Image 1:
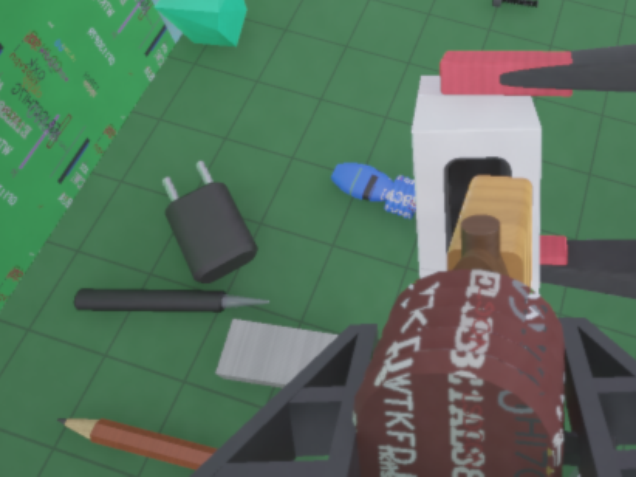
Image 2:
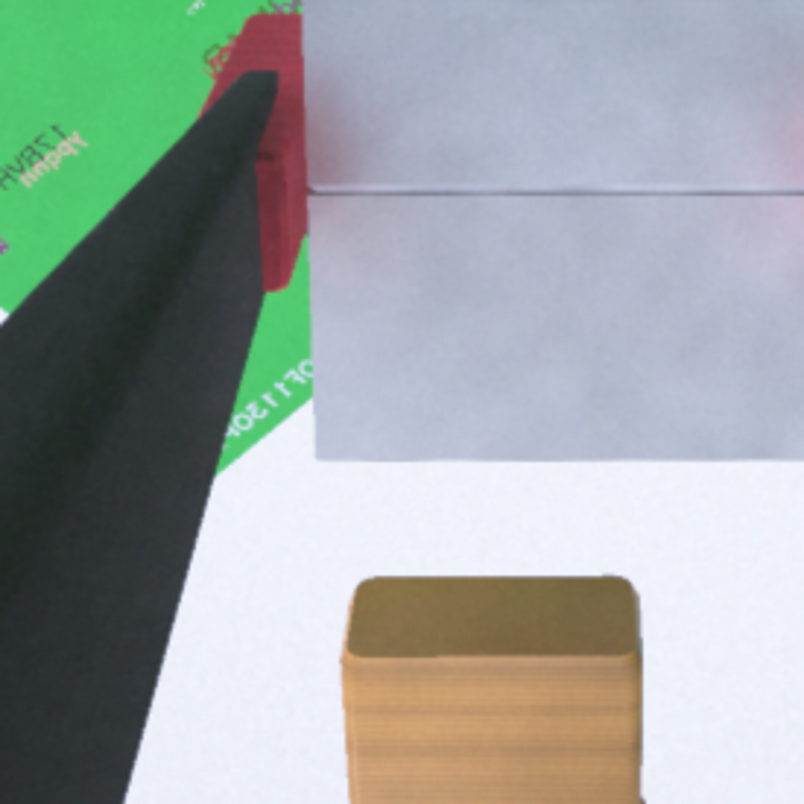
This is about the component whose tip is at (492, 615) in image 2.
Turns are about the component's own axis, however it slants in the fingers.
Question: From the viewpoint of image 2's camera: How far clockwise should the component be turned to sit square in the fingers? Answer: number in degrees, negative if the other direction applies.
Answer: 0
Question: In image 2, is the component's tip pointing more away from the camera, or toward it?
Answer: toward
